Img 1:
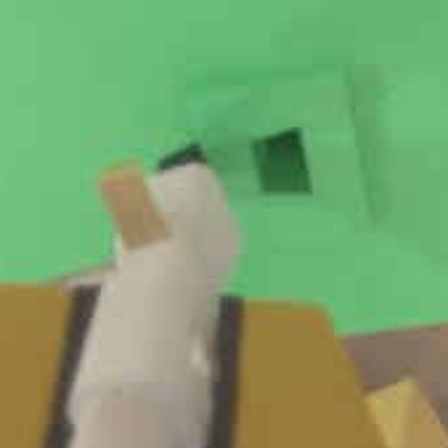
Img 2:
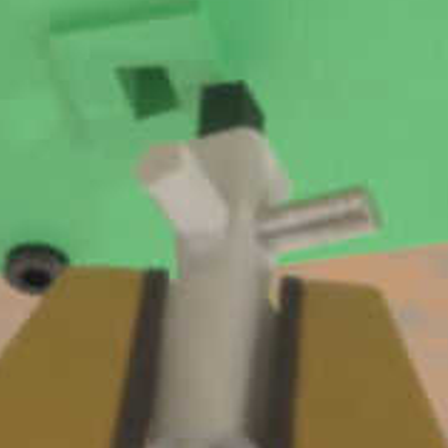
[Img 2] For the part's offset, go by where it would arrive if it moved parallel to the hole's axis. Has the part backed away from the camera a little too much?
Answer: No

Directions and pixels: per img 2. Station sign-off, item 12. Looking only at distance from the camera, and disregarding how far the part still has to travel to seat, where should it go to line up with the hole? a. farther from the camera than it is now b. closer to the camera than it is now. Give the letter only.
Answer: a

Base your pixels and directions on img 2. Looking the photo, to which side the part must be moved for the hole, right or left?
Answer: Left

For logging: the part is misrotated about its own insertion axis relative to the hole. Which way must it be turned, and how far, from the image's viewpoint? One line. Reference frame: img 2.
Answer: clockwise 10 degrees

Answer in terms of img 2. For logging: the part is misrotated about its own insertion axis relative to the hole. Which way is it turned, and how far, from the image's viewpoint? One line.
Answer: counterclockwise 10 degrees

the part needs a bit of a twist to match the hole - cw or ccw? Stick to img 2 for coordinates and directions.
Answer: cw
